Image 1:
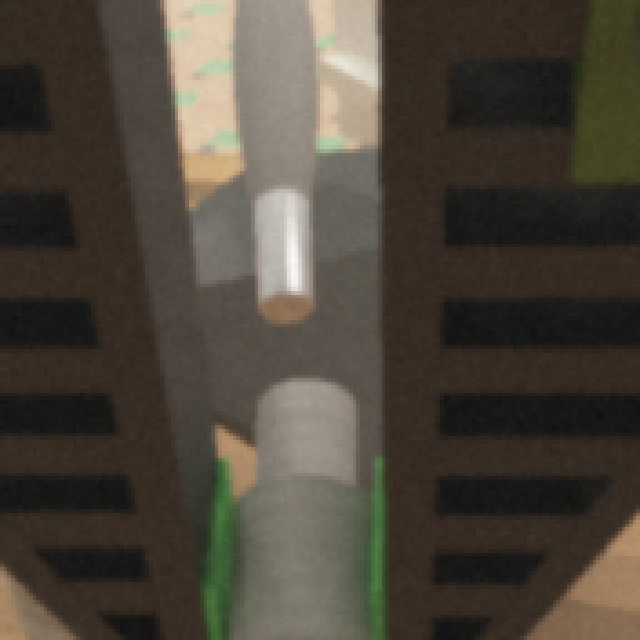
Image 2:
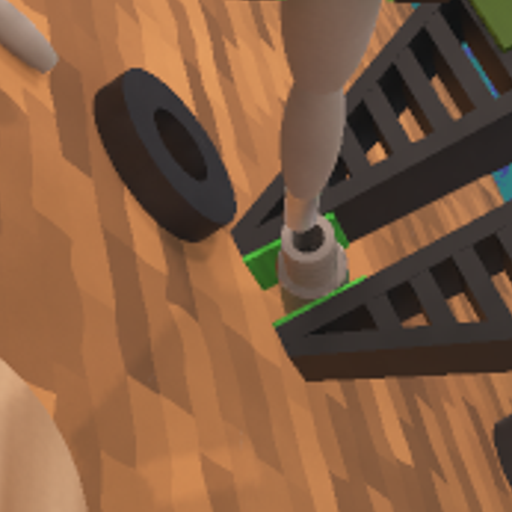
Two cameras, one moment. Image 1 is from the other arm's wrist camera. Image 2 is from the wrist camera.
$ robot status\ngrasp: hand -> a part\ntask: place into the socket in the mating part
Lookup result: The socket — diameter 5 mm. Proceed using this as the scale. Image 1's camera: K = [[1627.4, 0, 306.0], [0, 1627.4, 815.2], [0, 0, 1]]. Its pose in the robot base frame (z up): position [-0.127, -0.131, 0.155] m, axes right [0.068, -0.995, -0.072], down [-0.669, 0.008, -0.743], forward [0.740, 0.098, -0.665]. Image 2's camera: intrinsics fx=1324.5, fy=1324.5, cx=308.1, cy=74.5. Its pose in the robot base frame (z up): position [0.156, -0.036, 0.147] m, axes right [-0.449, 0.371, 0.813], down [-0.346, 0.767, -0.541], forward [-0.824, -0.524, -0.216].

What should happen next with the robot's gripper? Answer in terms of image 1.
Swing the part's rear end 4° right and 6° away from the camera, pivoting on its tip. Shift the part 1.9 mm right and 1.5 mm toward the camera. Then guide it straight in.
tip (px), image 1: (286, 307)
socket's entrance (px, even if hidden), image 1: (307, 411)
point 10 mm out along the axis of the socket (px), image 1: (309, 311)
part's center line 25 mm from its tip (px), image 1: (274, 60)
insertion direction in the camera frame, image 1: [-0.02, 0.92, -0.39]
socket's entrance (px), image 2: (307, 237)
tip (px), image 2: (299, 217)
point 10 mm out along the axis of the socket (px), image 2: (303, 206)
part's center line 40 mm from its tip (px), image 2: (321, 59)
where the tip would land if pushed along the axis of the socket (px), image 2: (305, 252)
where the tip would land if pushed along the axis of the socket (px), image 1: (282, 422)
